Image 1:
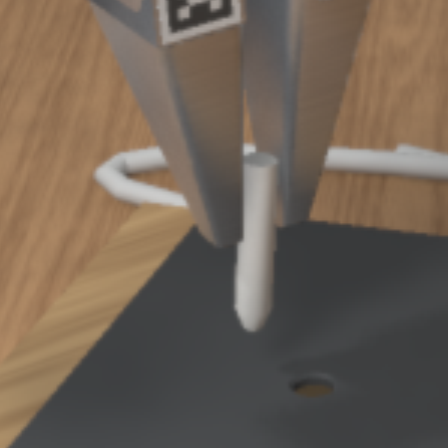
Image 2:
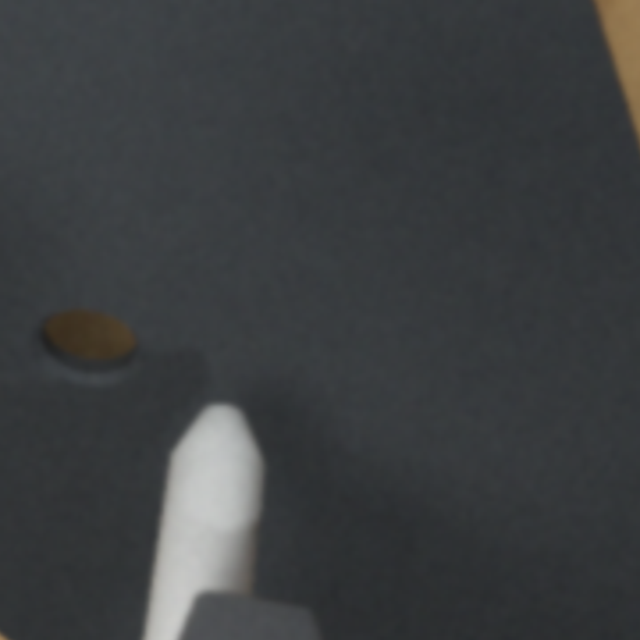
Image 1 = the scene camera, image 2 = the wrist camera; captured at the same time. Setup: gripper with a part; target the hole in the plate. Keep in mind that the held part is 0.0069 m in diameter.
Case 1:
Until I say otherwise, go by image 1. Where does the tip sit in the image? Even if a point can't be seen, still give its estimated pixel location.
(252, 326)
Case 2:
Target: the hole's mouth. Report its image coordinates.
(313, 384)
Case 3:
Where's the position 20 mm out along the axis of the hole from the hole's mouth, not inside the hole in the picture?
(309, 291)
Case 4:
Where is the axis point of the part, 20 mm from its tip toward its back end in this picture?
(256, 230)
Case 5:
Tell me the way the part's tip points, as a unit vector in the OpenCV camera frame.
[-0.04, 0.86, 0.50]
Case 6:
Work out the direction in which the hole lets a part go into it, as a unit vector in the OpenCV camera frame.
[0.04, 0.84, 0.54]
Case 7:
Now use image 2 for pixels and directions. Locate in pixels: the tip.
(223, 417)
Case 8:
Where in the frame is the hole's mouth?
(87, 349)
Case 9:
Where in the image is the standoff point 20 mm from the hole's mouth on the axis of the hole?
(48, 554)
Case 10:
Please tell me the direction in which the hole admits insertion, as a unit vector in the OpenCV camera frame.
[0.01, -0.78, 0.62]
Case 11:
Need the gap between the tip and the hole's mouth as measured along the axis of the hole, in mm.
9.7
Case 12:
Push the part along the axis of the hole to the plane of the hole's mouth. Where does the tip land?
(233, 324)
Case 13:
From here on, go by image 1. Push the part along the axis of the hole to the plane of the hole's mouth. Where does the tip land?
(255, 371)
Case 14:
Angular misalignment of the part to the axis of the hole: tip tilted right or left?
left
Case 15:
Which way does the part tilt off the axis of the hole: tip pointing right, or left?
left
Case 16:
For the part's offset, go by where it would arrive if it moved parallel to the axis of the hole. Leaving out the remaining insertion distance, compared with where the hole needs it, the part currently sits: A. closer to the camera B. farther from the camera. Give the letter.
B
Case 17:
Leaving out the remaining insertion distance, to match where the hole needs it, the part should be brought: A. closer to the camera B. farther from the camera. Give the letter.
A
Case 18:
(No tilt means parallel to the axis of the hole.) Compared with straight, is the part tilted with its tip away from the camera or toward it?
It's tilted with its tip toward the camera.
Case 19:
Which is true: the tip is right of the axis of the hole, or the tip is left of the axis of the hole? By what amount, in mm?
11.0 mm left
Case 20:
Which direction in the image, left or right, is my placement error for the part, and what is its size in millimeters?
Left, 11.0 mm
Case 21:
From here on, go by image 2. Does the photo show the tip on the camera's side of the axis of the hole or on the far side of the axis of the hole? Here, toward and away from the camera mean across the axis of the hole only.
camera's side
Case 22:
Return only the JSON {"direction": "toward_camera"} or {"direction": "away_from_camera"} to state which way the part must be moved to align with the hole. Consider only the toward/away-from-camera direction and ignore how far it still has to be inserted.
{"direction": "away_from_camera"}
